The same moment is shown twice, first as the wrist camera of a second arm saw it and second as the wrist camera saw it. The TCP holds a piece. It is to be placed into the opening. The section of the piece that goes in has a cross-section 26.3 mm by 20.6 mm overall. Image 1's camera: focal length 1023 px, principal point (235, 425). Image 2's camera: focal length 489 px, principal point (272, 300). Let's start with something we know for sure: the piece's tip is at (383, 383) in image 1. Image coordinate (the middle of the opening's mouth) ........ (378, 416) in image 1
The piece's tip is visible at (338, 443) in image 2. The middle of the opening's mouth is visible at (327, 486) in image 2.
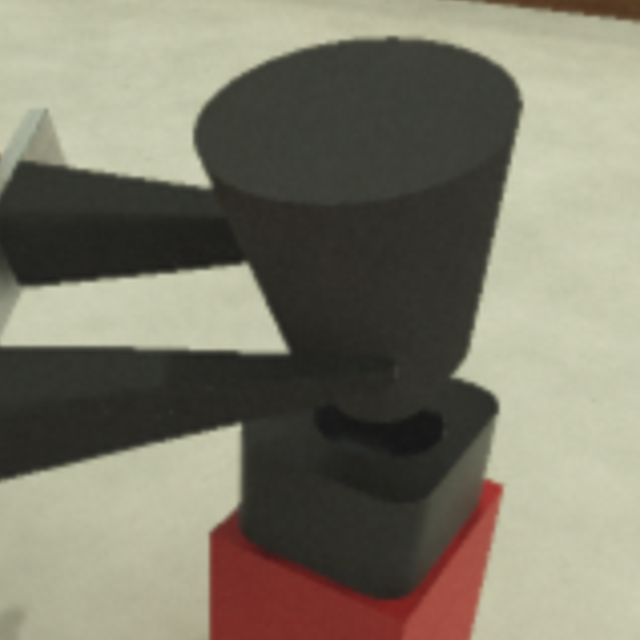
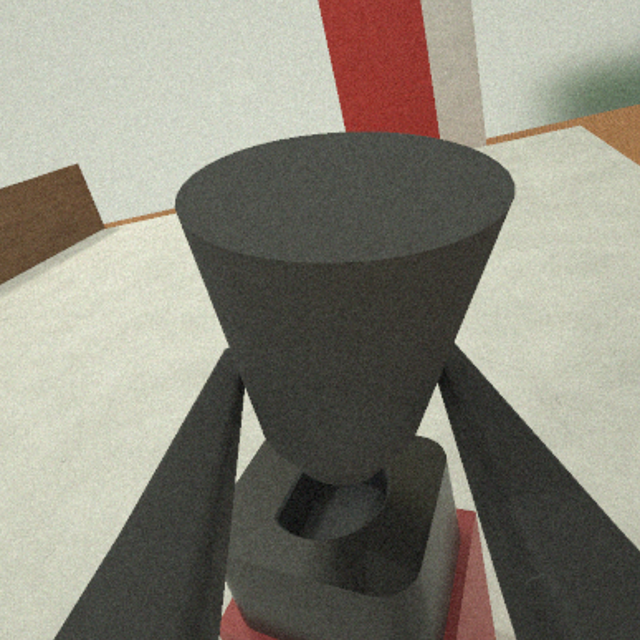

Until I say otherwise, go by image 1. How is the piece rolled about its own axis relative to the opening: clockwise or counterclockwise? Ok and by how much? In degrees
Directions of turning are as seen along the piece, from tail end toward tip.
Clockwise, 0.9°

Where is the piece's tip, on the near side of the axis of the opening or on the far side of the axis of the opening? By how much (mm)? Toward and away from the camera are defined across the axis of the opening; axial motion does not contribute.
Near side, 5.4 mm

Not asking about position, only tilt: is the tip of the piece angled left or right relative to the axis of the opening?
Right

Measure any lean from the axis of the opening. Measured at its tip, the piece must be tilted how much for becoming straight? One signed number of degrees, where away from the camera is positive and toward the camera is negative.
-12.3°

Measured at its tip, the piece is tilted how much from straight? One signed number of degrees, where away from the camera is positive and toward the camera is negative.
+12.3°
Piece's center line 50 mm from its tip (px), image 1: (359, 178)
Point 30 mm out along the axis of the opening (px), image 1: (393, 295)
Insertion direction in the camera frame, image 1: [-0.02, 0.81, 0.58]
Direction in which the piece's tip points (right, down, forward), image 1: [0.19, 0.68, 0.70]
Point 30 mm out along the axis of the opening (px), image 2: (296, 383)
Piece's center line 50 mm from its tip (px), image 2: (339, 249)
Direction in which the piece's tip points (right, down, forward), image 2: [0.07, 0.83, 0.55]
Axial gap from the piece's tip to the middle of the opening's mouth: 12.1 mm
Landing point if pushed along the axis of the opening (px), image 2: (349, 482)
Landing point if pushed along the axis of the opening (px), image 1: (377, 430)

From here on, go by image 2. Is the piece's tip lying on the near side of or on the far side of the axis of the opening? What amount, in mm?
Near side, 0.8 mm

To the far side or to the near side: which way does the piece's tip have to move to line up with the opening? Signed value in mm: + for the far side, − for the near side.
0.8
